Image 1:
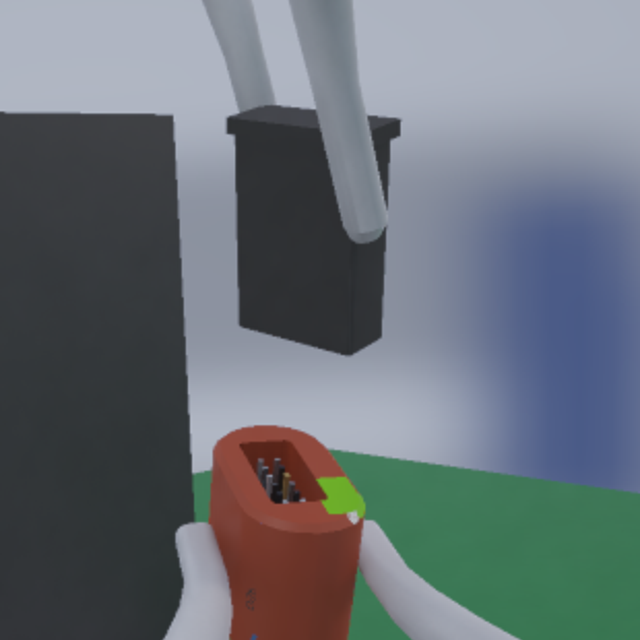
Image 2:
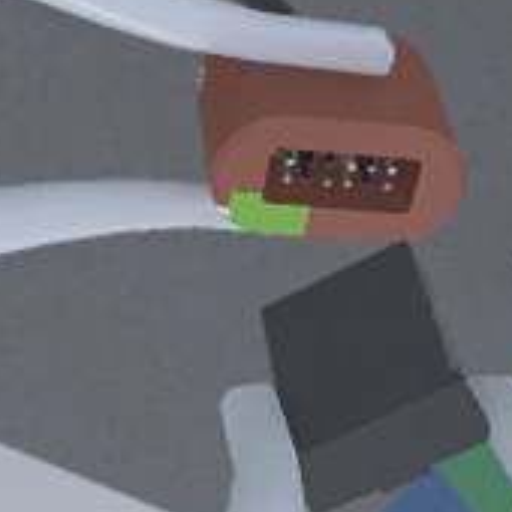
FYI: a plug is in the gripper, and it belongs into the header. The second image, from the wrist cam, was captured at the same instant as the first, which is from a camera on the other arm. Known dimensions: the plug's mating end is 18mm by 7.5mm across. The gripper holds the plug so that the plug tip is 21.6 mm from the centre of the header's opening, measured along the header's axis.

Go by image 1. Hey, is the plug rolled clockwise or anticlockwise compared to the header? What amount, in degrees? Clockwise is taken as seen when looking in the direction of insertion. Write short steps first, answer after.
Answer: Across its tip, its midline runs from (254, 318) to (367, 348)
Matched to the header, that would run from (288, 308) to (330, 359)
So it's rolled about 36° anticlockwise
Answer: Anticlockwise, 36°

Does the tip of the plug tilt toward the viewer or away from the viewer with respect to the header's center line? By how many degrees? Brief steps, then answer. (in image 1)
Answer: If it were straight, the plug would be seen about 70° from end-on
It's seen about 67° from end-on
Its back end leans 70 - 67 = 3° toward the viewer, so its tip points away from the viewer
Answer: Away, 3°

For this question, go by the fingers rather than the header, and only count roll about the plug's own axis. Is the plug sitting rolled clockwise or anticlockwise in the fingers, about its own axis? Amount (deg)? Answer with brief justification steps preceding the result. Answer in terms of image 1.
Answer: Across its tip, its midline runs from (254, 318) to (367, 348)
Square in the fingers, that would run from (279, 310) to (340, 357)
So it's rolled about 28° anticlockwise
Answer: Anticlockwise, 28°

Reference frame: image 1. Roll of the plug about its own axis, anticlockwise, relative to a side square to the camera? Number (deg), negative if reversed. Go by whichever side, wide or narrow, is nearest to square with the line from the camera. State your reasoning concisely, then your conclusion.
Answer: Across its tip, its midline runs from (254, 318) to (367, 348)
Square to the camera, that would run from (239, 333) to (379, 331)
So it's rolled about 36° clockwise
Answer: -36

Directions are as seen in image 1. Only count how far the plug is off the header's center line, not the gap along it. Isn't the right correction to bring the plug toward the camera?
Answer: No

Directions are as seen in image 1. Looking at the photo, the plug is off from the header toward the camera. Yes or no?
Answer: Yes
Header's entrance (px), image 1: (281, 470)
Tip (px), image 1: (308, 332)
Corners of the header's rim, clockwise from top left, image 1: (237, 442), (290, 439), (330, 500), (272, 504)
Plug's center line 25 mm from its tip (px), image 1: (310, 138)
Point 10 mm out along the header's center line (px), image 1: (287, 406)
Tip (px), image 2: (345, 297)
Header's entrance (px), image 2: (341, 181)
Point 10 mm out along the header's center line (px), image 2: (353, 230)
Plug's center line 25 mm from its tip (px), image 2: (383, 435)
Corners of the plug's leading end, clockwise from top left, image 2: (258, 308), (405, 236), (433, 286), (288, 355)
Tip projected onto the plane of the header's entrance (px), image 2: (320, 187)
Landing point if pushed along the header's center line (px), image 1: (293, 477)

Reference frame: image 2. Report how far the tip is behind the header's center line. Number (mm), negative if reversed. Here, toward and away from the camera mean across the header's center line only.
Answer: 0.0
